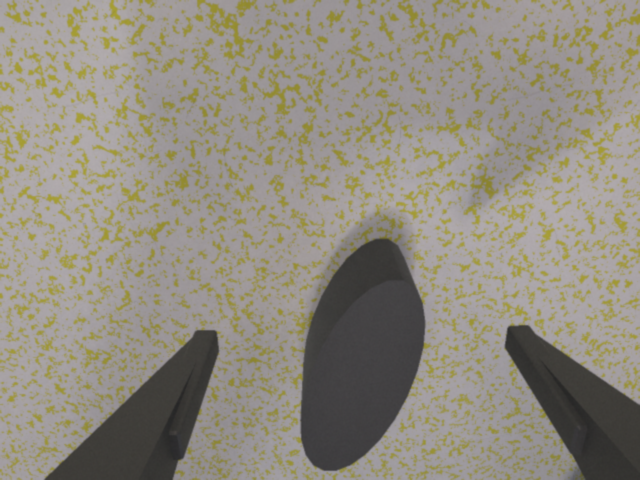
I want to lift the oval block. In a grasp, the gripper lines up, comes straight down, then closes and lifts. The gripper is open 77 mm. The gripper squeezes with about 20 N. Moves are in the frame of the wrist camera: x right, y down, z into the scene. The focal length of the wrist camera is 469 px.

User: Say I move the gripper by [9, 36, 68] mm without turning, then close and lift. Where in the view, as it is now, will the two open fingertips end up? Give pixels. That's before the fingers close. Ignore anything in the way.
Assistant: [275, 391] and [461, 389]

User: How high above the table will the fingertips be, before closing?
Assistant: 9 mm

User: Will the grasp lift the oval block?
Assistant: Yes
